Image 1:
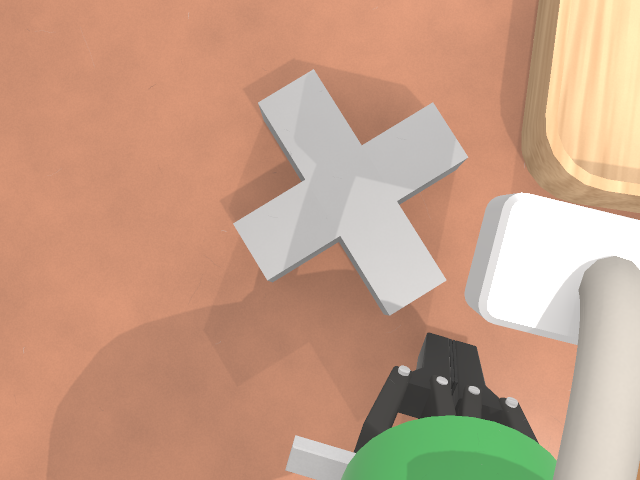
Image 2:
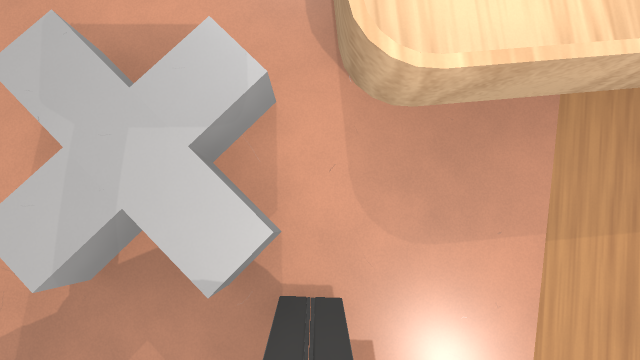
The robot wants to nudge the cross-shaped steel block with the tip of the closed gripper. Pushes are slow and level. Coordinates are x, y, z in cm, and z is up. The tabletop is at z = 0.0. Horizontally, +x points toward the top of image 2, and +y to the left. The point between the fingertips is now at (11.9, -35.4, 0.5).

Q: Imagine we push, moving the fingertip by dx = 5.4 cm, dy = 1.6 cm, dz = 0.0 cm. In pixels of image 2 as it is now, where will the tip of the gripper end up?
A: (267, 165)

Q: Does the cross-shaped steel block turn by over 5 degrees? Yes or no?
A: Yes
